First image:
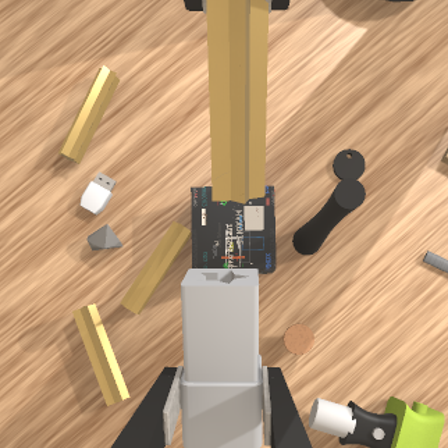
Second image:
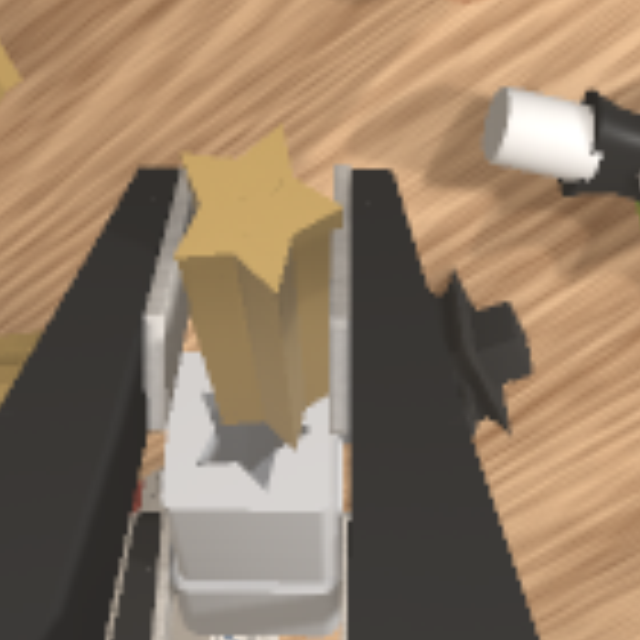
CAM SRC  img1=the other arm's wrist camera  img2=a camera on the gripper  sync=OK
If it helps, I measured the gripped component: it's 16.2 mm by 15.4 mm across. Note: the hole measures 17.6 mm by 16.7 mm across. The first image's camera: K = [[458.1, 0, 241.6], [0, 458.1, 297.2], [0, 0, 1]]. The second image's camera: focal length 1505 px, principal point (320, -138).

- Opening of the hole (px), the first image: (221, 276)
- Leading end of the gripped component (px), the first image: (236, 196)
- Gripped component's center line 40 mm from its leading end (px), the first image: (235, 44)
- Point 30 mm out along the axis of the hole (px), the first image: (220, 181)
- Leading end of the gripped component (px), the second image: (277, 386)
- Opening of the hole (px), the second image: (249, 428)
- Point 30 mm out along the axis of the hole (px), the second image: (239, 340)
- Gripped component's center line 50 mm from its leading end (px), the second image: (260, 271)
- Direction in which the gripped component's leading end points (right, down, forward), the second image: [0.01, 0.53, 0.85]
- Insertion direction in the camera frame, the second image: [0.01, 0.67, 0.75]
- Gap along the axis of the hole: 25.8 mm
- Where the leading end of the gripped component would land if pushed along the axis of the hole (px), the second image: (282, 459)
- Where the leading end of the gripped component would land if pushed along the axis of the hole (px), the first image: (236, 279)
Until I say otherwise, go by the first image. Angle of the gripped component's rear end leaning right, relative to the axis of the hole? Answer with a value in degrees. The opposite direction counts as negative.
0
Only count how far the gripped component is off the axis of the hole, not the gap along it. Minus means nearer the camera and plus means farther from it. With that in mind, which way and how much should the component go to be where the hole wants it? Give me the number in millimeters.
+4.5 mm
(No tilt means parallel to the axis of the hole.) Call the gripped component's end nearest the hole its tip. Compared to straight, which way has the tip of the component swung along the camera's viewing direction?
Away from the camera
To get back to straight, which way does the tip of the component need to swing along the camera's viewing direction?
Toward the camera
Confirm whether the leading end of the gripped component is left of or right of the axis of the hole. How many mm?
Right, 4.9 mm
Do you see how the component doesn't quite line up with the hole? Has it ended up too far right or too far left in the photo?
It's ended up too far right.
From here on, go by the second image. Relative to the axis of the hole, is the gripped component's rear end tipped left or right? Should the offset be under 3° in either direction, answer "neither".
neither
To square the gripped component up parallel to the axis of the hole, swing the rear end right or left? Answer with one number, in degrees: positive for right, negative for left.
1
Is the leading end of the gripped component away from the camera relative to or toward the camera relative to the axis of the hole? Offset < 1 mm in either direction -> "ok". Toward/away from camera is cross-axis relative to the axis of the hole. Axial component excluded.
Toward
